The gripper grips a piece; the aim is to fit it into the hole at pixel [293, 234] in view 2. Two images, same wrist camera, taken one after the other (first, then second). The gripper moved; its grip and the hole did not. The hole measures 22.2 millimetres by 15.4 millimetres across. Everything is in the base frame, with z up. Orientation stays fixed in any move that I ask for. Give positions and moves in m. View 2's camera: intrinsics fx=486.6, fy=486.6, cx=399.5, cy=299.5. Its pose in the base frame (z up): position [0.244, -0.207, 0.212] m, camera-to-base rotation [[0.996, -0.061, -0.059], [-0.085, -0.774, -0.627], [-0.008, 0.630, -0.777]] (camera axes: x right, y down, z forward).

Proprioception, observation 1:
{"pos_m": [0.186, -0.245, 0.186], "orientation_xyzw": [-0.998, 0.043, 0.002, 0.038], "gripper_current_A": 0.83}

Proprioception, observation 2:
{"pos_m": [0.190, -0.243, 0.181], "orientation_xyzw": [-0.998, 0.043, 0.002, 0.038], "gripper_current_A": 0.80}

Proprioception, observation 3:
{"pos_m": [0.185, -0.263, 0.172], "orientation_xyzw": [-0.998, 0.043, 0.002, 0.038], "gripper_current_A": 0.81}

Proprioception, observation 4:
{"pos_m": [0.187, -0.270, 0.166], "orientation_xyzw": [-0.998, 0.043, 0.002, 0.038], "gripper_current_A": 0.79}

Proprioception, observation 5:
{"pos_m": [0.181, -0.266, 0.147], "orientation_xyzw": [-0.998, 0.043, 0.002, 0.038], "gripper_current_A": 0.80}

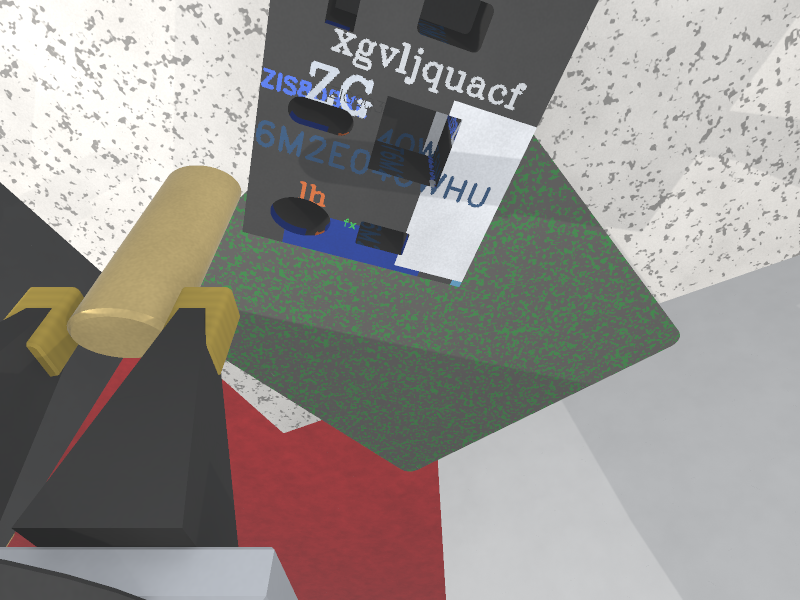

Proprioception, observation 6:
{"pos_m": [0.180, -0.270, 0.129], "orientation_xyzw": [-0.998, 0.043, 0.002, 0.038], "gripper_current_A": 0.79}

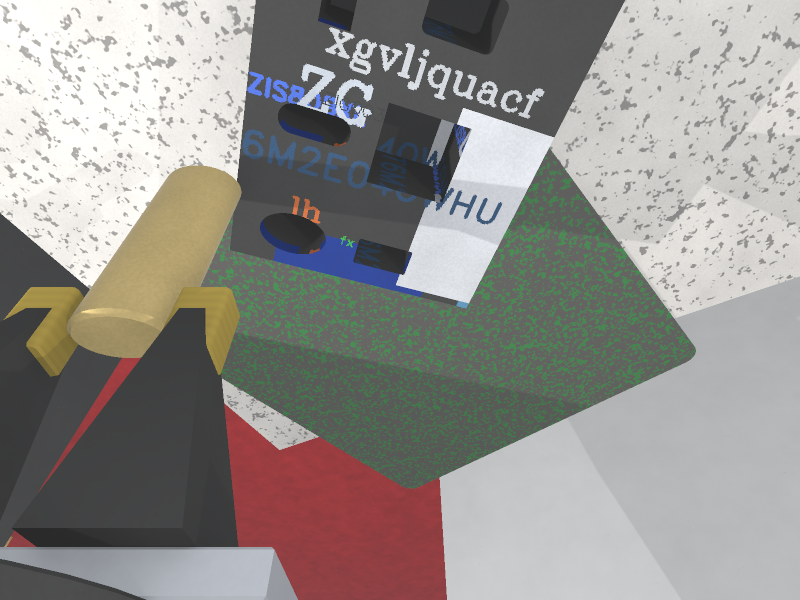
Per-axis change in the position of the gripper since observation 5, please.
[-0.001, -0.004, -0.018]
